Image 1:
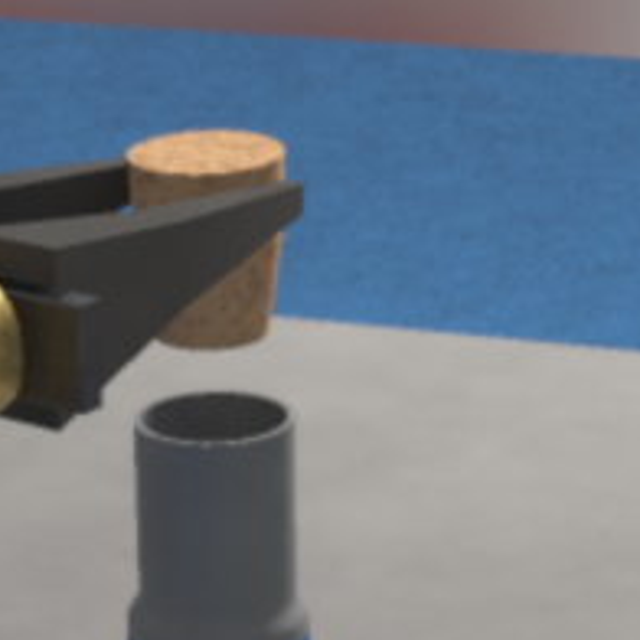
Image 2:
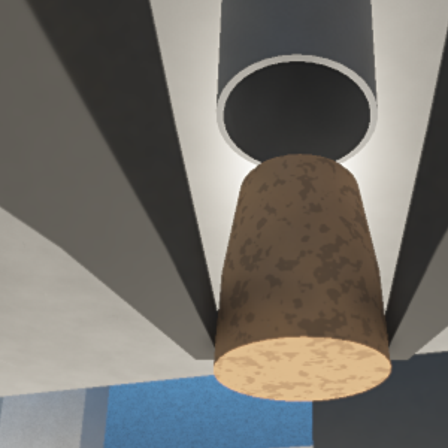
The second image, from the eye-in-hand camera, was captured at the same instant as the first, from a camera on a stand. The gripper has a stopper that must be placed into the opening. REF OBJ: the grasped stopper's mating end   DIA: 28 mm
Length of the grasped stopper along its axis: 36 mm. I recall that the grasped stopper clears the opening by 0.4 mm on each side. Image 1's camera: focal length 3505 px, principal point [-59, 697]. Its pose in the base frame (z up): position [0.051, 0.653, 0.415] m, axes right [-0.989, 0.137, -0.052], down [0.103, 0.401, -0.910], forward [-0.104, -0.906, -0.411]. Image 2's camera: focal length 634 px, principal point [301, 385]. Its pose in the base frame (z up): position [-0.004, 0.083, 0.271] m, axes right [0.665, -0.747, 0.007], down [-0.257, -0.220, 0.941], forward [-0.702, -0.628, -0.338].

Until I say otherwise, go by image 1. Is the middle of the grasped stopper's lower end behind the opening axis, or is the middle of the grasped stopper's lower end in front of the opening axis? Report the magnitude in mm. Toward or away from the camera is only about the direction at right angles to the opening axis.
0 mm
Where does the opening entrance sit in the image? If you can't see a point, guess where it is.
[214, 416]
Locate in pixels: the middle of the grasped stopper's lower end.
[210, 332]
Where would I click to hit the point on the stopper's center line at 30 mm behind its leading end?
[206, 182]
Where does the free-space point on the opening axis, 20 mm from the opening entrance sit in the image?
[212, 319]
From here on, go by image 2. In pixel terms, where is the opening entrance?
[297, 121]
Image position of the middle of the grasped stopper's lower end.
[299, 194]
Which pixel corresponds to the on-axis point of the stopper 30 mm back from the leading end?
[301, 341]
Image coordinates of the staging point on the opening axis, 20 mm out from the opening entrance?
[297, 207]
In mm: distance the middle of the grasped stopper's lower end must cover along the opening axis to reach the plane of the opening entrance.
17 mm
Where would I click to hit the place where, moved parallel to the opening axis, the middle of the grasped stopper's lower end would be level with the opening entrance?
[299, 121]
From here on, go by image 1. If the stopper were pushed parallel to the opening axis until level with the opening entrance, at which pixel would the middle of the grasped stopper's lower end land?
[212, 416]
